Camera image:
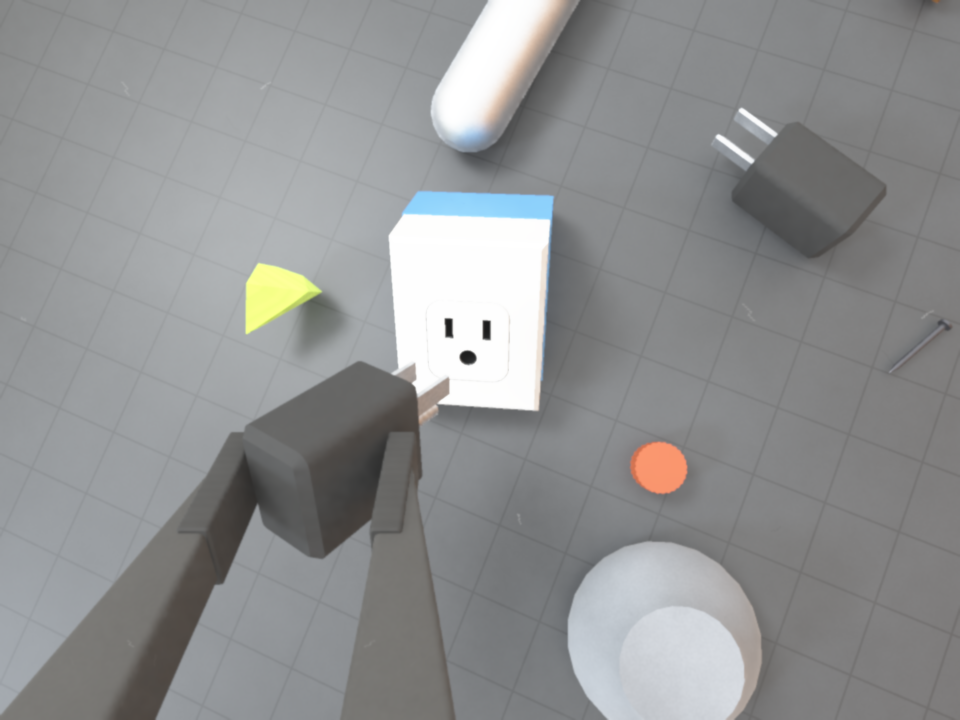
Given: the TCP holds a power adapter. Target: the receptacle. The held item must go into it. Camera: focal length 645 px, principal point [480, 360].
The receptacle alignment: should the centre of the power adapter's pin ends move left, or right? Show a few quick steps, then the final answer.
Tip at [432, 391], receptacle at [467, 342]
Gap along the axis ≈ 31.8 mm
Pushed straight in, it lands at [449, 340]
Its miss has a component of 18.1 px left
Scale that way ≈ 2.96 px/mm
Offset = 18.1 / 2.96 = 6.1 mm
Final answer: right
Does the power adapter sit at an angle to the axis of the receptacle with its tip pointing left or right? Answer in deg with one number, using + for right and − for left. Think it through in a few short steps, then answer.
Tip at [432, 391]
50 mm back along its center line: [299, 483]
If it were straight, that would be at [392, 509]
The difference has a component of 100.7 px left
At about 4.25 px/mm, that's 100.7 / 4.25 = 23.7 mm
Its rear end leans asin(23.7 / 50) = 28° that way, so its tip points right
Final answer: 28
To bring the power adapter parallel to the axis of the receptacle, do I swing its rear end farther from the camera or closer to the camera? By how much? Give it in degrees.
10° closer
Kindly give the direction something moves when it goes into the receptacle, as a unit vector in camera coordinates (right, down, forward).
[0.12, -0.50, 0.86]
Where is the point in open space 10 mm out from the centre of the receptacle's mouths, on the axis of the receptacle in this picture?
[463, 357]
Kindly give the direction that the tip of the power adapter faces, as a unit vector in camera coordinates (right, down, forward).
[0.60, -0.41, 0.69]
